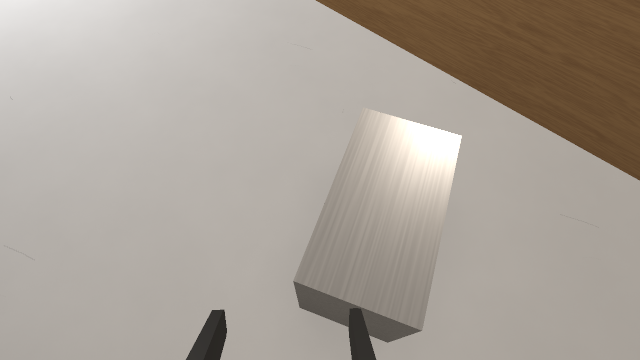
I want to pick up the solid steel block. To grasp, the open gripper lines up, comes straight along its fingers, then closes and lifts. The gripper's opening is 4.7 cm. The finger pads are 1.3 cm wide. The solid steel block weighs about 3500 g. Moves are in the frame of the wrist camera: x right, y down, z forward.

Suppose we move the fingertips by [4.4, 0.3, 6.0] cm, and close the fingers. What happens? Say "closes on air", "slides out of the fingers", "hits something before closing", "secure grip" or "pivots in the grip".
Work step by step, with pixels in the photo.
Open fingertips: [334, 281] and [418, 280]
Their height above the table: 3.3 cm
Way in: a finger hits the solid steel block at [337, 306].
Answer: hits something before closing

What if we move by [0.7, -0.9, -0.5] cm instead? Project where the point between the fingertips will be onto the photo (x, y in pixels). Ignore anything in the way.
[304, 301]
